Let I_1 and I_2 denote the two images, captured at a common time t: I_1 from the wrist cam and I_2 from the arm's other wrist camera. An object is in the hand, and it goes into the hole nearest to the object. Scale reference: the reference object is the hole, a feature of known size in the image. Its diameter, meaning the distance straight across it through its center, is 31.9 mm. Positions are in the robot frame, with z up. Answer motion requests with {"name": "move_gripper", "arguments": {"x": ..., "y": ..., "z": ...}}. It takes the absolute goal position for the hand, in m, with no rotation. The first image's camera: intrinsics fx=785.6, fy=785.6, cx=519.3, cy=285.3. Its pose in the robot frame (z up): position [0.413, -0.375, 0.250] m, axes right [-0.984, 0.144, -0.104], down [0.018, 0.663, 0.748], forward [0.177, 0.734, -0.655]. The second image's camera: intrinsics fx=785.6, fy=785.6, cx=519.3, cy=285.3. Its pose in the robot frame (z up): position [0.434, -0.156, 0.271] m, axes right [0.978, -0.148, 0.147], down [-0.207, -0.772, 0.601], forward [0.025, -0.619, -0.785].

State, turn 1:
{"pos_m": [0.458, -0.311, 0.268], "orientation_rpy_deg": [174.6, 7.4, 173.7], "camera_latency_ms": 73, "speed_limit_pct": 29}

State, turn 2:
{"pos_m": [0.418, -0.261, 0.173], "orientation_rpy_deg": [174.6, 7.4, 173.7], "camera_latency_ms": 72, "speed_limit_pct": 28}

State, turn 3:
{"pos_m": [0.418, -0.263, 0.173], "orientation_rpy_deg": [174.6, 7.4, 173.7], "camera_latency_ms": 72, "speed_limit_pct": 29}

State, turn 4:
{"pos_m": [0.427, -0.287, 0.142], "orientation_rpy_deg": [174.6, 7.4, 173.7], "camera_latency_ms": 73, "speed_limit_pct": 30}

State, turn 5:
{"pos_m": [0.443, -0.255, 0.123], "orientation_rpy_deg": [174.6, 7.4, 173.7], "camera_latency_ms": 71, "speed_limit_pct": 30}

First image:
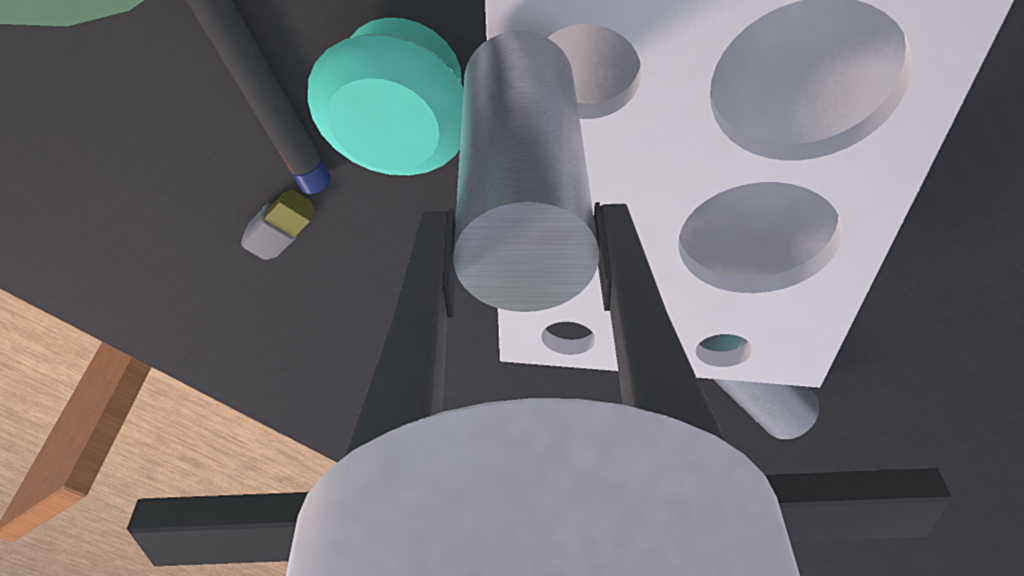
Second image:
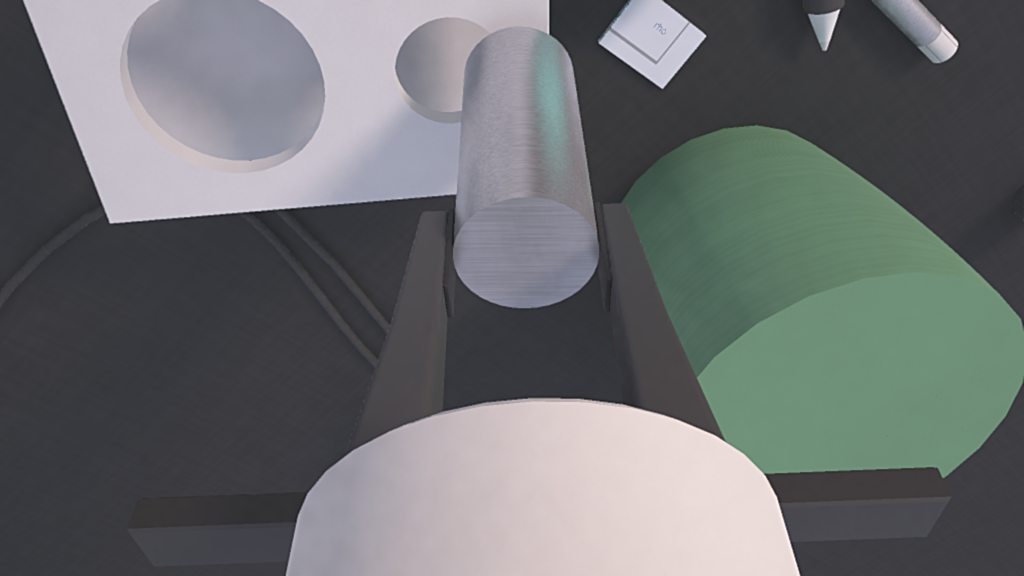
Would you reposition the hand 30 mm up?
{"name": "move_gripper", "arguments": {"x": 0.443, "y": -0.255, "z": 0.153}}
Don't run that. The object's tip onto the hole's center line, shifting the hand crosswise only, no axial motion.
{"name": "move_gripper", "arguments": {"x": 0.424, "y": -0.252, "z": 0.123}}
